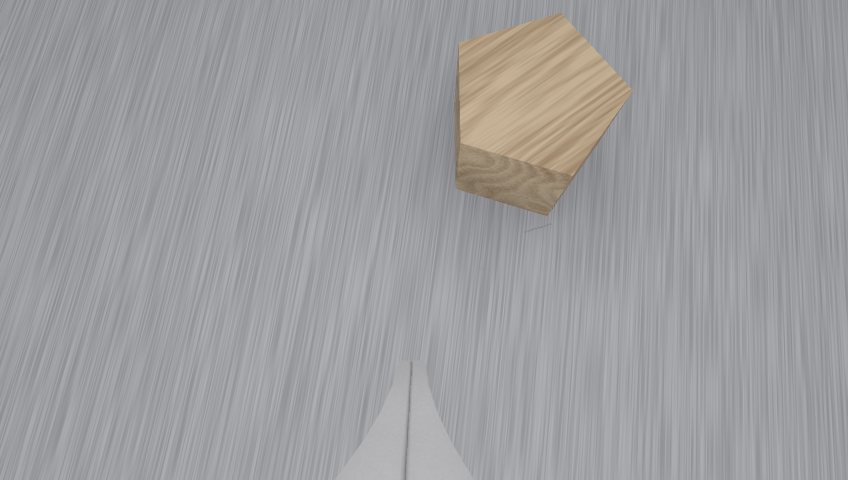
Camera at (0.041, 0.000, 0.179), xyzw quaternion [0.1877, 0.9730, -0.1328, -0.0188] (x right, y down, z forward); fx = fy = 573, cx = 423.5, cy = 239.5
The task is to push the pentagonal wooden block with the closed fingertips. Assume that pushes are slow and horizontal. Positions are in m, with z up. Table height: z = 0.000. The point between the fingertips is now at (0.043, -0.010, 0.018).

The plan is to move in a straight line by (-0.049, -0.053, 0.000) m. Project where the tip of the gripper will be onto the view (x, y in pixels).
(498, 140)

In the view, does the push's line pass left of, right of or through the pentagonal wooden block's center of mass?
Left of it

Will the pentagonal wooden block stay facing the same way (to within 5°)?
No

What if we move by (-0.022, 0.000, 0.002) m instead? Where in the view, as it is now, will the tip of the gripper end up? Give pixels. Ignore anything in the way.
(486, 334)

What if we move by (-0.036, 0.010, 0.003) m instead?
(548, 348)

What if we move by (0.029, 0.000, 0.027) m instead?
(289, 407)

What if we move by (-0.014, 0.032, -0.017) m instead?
(498, 453)
